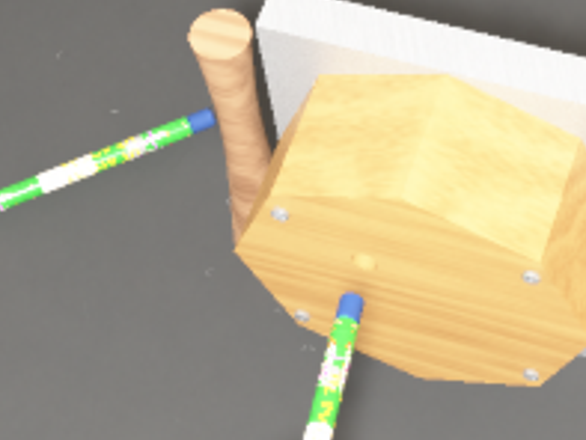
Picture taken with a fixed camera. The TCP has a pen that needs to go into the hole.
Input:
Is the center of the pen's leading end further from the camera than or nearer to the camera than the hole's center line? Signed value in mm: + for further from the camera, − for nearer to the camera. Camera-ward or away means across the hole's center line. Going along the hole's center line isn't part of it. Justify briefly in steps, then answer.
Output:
Leading end at (352, 298), hole at (364, 262)
Gap along the axis ≈ 12.6 mm
Pushed straight in, it lands at (365, 263)
Its miss has a component of 1.3 px further from the camera
Scale that way ≈ 1.44 px/mm
Offset = 1.3 / 1.44 = 0.9 mm
So: 0.9

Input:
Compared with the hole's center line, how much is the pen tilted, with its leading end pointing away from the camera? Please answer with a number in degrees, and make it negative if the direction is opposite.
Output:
12

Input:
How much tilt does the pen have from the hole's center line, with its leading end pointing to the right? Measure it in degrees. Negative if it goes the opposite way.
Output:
-5
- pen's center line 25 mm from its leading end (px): (336, 362)
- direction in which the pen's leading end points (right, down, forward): [0.14, -0.78, 0.61]
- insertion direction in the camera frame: [0.28, -0.85, 0.45]
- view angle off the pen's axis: 53 degrees
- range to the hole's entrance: 60.6 cm
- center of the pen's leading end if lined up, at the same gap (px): (351, 296)
